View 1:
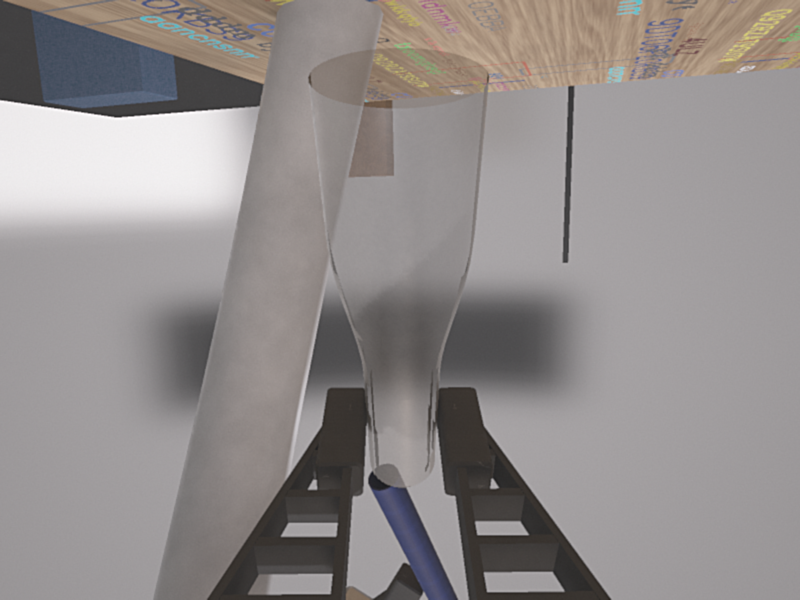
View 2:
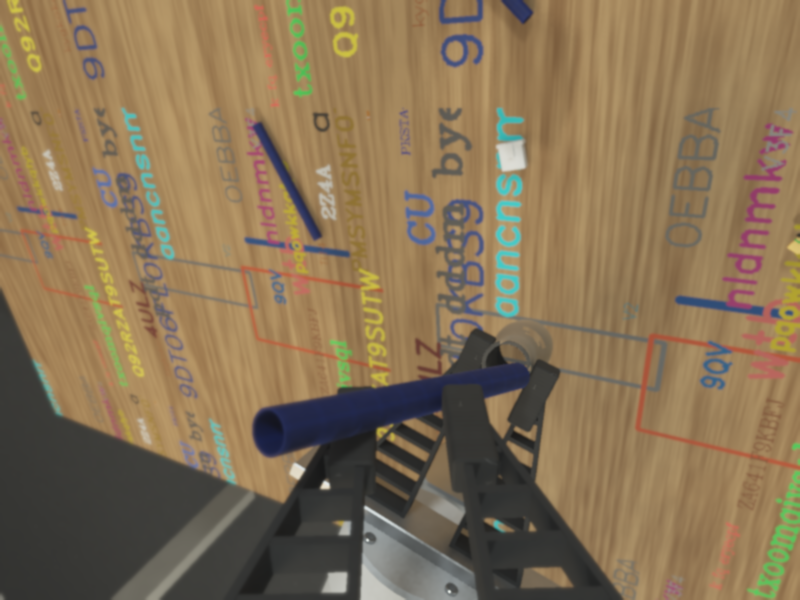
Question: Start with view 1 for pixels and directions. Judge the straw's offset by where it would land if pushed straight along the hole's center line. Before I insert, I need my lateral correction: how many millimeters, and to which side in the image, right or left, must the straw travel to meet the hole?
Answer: 5 mm, right
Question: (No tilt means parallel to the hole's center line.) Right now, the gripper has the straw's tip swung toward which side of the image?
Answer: Left
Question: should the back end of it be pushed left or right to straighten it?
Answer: left
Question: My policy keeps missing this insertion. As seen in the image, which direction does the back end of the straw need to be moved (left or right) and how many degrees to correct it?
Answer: Left, 17 degrees
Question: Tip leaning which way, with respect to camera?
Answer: Away from the camera.
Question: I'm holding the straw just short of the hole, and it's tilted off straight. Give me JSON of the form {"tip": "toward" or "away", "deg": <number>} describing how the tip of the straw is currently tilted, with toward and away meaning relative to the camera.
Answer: {"tip": "away", "deg": 8}
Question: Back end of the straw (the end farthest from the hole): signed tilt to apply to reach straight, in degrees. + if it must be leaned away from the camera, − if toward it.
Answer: 8°
